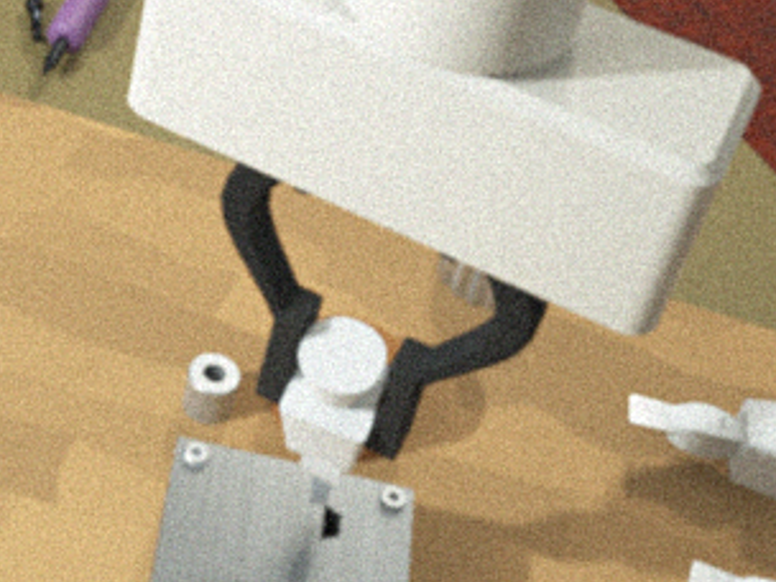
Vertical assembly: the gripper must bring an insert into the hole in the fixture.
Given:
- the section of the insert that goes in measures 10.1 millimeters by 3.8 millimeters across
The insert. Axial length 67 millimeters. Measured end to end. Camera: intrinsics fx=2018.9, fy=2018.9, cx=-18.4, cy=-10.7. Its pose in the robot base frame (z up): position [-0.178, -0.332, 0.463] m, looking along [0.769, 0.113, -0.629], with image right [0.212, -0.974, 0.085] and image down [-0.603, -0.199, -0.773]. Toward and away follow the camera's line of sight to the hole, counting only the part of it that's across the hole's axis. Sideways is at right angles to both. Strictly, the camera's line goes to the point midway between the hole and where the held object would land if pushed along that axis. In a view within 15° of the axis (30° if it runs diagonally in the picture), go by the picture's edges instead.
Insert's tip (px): [322, 491]
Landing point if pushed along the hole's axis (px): [316, 512]
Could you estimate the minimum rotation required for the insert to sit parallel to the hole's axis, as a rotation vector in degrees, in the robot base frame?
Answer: [6, 10, 0]
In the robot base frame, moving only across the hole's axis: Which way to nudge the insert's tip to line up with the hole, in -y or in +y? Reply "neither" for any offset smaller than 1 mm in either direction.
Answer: -y
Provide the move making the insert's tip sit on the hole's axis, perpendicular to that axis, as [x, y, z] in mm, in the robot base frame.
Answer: [-2.3, -4.4, 0.0]
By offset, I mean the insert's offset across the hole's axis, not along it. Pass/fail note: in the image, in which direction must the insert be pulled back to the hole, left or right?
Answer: Right
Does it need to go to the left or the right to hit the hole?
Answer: right
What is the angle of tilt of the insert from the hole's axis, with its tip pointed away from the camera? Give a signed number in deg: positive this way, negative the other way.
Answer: 11
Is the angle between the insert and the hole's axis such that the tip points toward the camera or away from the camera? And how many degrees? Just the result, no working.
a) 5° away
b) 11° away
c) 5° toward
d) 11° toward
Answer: b
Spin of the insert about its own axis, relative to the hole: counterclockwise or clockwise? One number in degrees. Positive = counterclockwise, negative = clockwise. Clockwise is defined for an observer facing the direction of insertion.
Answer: -15
